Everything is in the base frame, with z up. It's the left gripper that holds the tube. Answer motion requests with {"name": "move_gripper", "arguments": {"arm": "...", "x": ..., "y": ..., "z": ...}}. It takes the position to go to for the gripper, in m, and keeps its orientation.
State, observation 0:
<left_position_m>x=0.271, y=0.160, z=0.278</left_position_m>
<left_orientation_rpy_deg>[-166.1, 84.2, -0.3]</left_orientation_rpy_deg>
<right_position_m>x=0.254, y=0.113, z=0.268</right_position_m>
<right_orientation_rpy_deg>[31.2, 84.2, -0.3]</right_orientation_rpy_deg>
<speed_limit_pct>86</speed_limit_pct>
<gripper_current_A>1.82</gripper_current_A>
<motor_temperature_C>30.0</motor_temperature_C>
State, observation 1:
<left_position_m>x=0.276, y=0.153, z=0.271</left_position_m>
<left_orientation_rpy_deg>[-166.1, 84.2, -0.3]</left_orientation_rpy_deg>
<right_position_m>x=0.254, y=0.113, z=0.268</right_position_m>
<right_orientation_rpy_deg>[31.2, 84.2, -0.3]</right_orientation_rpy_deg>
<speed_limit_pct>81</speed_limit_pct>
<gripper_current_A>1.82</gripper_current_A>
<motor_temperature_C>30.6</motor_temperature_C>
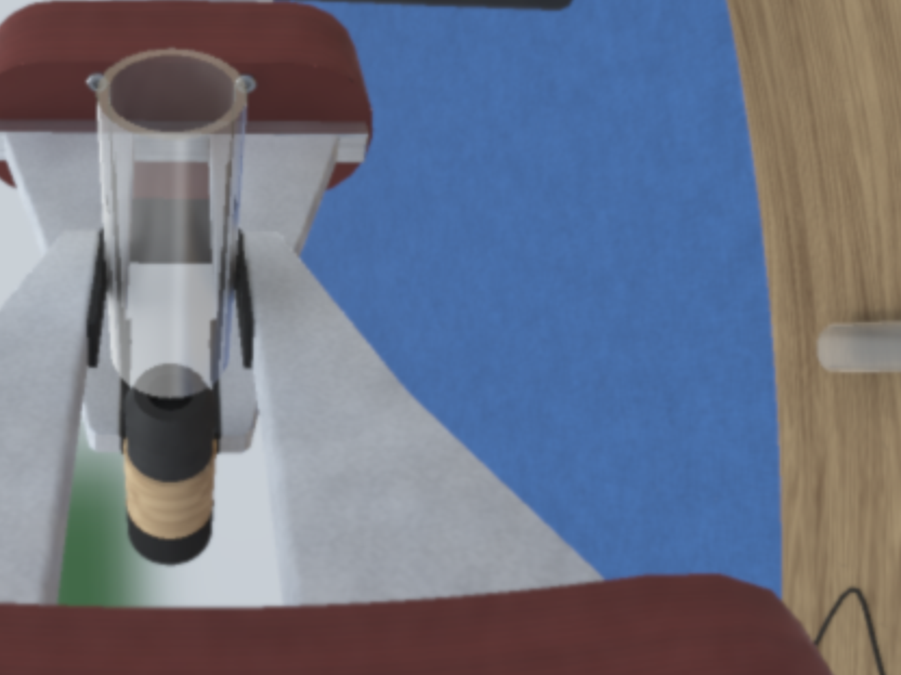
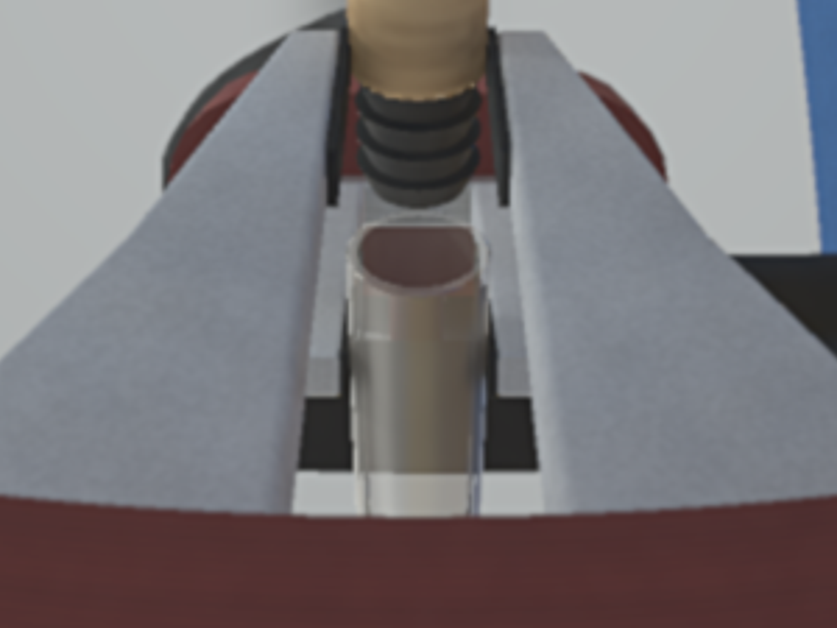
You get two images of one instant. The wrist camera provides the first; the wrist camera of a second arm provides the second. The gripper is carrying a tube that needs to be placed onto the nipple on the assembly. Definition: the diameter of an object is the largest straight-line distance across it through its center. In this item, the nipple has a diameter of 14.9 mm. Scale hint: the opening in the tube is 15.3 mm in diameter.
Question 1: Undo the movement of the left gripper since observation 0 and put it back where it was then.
{"name": "move_gripper", "arguments": {"arm": "left", "x": 0.271, "y": 0.160, "z": 0.278}}
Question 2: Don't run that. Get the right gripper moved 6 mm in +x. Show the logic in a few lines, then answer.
Now at x=0.254, y=0.113, z=0.268
Move by x=0.006, y=0.000, z=0.000
x: 0.254 + 0.006 = 0.260
y: 0.113 + 0.000 = 0.113
z: 0.268 + 0.000 = 0.268
=> {"name": "move_gripper", "arguments": {"arm": "right", "x": 0.260, "y": 0.113, "z": 0.268}}
